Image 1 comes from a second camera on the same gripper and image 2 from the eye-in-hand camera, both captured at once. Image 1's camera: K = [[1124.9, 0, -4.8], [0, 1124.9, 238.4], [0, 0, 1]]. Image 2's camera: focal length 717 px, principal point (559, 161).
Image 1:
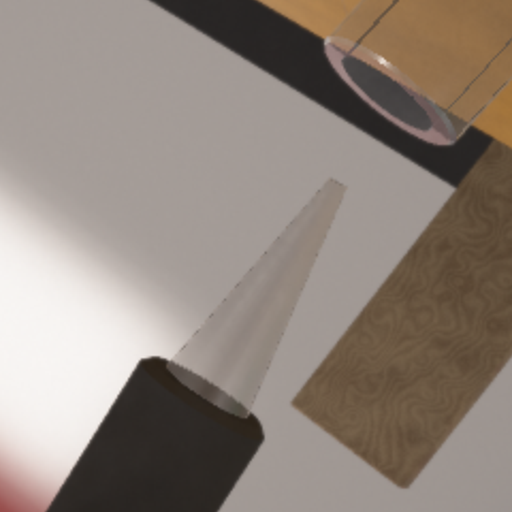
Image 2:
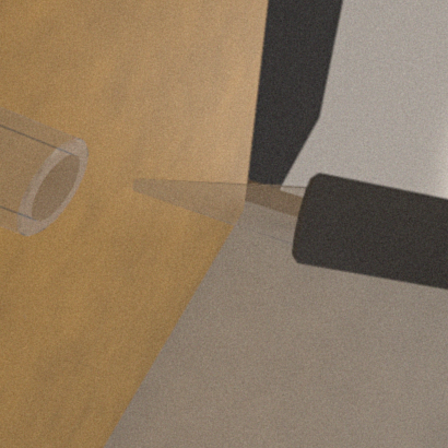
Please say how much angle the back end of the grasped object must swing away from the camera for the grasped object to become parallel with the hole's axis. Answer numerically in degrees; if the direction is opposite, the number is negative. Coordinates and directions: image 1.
-7

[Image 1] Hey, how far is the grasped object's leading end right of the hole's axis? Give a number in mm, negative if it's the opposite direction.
+2.5

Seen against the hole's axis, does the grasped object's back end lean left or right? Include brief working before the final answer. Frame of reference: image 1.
Tip at (338, 182)
30 mm back along its center line: (188, 420)
If it were straight, that would be at (147, 394)
The difference has a component of 48.8 px right
At about 9.48 px/mm, that's 48.8 / 9.48 = 5.1 mm
Its back end leans asin(5.1 / 30) = 10° that way, so its tip points left
Answer: right

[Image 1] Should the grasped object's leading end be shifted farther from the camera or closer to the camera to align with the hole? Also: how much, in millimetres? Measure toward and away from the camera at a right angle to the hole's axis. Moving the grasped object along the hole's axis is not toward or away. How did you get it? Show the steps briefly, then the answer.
Image 1: tip at (338, 182), hole at (386, 93)
Image 2: tip at (135, 184), hole at (56, 187)
Let g be the gap along the axis, d the offset away from image 1's camera, and s the offset to the right in image 1
s ≈ 2.5 mm
In image 1 it looks 9.9 mm out along the axis: 0.97 g + 0.25 d = 9.9
In image 2 it looks -4.9 mm across the axis (down is positive): -0.68 d - 0.74 s = -4.9
Solving: g = 9.1 mm, d = 4.5 mm
Answer: 4.5 mm closer
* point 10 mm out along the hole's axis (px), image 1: (319, 168)
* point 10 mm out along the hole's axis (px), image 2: (122, 213)
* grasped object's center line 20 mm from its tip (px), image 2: (264, 209)
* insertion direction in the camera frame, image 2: [-0.89, -0.41, -0.19]
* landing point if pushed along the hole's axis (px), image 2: (77, 161)
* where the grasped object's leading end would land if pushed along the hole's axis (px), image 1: (397, 117)

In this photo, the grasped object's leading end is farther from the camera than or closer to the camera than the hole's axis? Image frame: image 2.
farther

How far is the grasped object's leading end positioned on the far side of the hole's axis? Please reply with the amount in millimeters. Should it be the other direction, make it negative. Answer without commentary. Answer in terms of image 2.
+1.7
